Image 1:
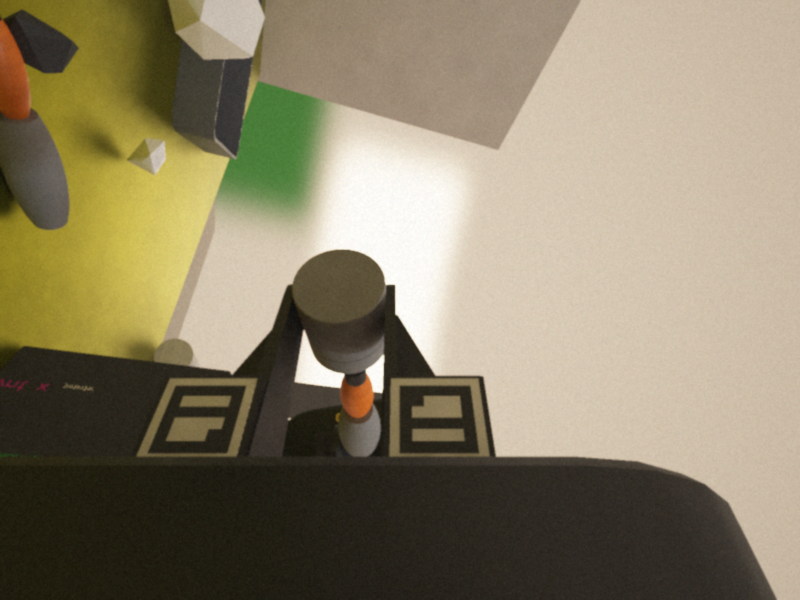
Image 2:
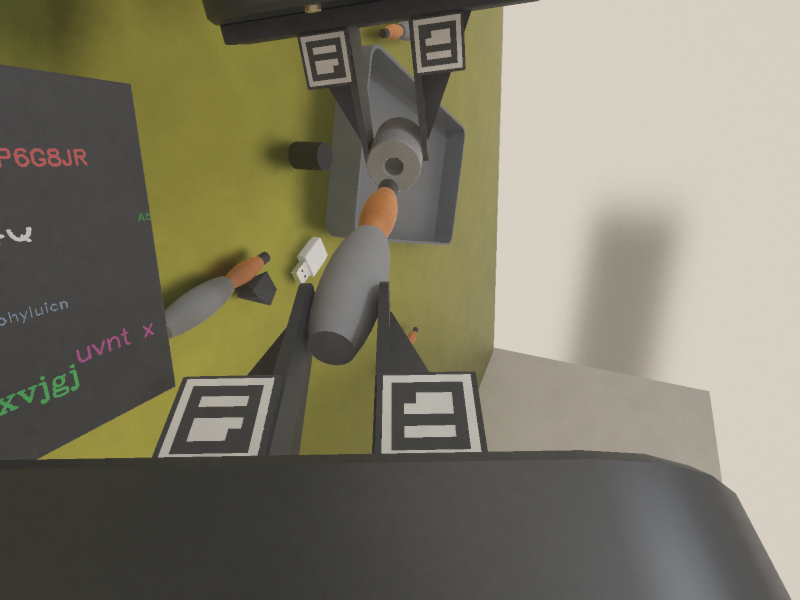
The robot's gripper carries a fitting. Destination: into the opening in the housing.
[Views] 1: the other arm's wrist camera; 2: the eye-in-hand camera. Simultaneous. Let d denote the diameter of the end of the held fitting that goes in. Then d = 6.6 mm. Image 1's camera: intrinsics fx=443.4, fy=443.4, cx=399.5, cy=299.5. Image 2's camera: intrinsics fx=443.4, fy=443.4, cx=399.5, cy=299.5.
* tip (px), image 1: [354, 366]
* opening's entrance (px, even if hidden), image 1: [349, 339]
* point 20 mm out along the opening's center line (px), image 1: [355, 372]
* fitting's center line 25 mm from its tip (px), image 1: [357, 400]
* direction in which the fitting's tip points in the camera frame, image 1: [0.05, -0.57, -0.82]
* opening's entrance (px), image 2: [393, 167]
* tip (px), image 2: [388, 187]
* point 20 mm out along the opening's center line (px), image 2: [387, 192]
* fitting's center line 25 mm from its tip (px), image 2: [374, 225]
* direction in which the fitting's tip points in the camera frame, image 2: [0.14, -0.64, 0.75]
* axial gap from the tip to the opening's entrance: 16.3 mm
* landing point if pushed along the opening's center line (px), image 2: [393, 167]
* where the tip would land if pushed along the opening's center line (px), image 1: [349, 338]
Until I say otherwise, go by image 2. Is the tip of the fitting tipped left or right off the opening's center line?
right
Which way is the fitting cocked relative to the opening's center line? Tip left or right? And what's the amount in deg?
2.7° right
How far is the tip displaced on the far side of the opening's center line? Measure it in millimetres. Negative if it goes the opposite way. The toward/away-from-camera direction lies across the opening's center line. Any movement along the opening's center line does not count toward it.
0.1
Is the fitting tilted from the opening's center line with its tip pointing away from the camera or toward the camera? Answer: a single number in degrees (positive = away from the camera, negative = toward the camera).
-0.8
